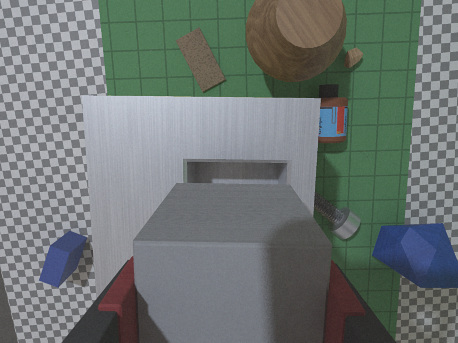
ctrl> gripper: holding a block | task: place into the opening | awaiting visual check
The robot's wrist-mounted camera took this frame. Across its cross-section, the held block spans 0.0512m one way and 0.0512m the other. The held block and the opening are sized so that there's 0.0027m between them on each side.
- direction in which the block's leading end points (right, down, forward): [0.02, -0.19, 0.98]
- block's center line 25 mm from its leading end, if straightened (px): x=232, y=260
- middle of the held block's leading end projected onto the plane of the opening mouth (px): x=232, y=212
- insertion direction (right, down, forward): [0.01, -0.19, 0.98]
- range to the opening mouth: 19.3 cm
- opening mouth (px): x=236, y=211
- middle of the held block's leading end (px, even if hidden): x=232, y=236
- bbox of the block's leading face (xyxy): [178, 184, 287, 285]
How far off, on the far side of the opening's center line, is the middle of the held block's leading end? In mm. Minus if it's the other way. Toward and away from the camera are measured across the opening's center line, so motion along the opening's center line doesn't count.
0
